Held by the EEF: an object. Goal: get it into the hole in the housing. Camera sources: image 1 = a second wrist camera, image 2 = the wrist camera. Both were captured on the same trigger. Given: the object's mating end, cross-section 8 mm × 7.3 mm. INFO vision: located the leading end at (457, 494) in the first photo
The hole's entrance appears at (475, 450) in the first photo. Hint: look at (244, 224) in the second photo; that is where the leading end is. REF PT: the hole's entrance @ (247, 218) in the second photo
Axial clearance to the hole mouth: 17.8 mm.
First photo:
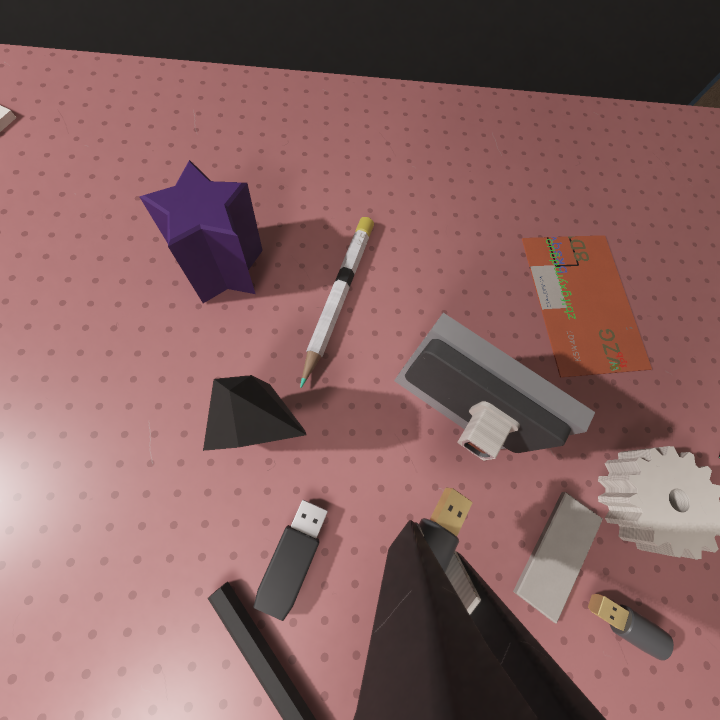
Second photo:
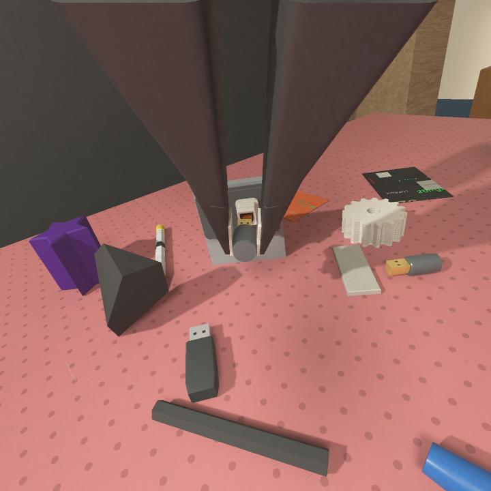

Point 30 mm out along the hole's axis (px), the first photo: (433, 526)
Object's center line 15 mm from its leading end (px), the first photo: (436, 537)
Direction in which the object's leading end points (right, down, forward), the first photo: [0.52, -0.77, 0.36]
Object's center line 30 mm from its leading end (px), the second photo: (244, 251)
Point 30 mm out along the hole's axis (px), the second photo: (245, 243)
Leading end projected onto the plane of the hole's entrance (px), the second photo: (245, 210)
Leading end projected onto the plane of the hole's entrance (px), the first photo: (482, 448)

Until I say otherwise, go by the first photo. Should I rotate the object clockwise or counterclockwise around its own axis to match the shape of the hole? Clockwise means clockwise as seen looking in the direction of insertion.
Counterclockwise

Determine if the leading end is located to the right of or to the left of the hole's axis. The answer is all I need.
Right

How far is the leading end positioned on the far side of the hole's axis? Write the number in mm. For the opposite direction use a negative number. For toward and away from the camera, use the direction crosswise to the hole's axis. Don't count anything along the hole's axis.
-5.6

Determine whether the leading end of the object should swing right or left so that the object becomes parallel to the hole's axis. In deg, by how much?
Right, 3°

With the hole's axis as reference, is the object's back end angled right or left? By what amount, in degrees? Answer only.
Right, 3°
